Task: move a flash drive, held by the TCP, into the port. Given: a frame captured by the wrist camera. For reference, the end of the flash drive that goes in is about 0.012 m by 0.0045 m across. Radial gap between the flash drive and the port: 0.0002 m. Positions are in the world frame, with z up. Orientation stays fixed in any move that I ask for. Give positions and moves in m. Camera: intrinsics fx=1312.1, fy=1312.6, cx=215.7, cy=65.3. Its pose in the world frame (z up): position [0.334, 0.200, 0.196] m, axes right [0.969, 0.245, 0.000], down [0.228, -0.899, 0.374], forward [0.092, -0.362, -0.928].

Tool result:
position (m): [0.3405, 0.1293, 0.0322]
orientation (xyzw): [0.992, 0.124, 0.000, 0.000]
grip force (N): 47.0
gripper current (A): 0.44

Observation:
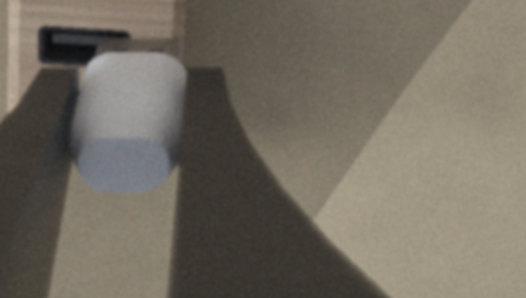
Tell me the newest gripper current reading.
0.44 A
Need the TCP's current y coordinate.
0.1293 m
